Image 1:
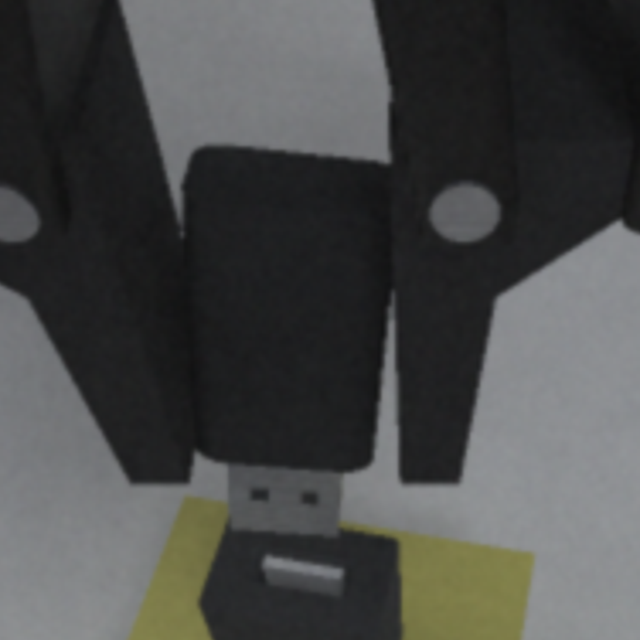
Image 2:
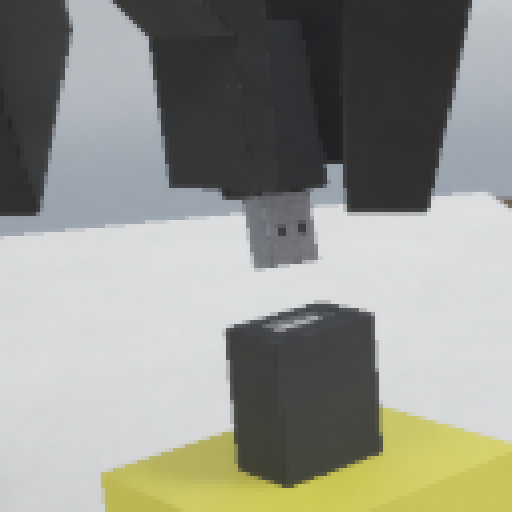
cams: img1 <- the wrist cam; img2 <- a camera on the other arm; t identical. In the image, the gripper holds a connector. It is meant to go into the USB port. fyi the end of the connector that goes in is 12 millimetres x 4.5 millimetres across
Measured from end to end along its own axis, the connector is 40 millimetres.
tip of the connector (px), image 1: [285, 519]
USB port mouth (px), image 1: [300, 570]
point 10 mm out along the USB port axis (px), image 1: [291, 524]
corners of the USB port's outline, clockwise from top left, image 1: [255, 544], [356, 561], [346, 597], [243, 579]
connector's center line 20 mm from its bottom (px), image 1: [289, 374]
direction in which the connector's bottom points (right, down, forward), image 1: [-0.11, 0.69, 0.71]
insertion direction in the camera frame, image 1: [0.00, 0.53, 0.85]
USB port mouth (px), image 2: [299, 319]
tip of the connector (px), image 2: [287, 265]
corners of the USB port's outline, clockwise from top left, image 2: [259, 326], [318, 309], [338, 314], [279, 330]
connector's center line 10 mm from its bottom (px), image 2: [277, 205]
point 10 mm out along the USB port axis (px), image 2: [294, 261]
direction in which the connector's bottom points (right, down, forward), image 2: [0.16, 0.99, 0.03]
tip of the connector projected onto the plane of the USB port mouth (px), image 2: [291, 320]
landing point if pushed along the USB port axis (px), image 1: [294, 563]
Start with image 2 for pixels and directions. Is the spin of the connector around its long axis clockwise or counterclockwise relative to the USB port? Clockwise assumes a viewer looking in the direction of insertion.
counterclockwise
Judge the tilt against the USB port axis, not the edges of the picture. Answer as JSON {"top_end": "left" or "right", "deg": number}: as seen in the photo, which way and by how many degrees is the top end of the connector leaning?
{"top_end": "left", "deg": 5}
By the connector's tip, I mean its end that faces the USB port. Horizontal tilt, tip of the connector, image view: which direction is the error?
Right
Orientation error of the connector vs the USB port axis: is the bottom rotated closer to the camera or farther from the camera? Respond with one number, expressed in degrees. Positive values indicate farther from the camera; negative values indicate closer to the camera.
-13
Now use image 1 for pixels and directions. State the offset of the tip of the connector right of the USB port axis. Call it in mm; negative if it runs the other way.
-0.5
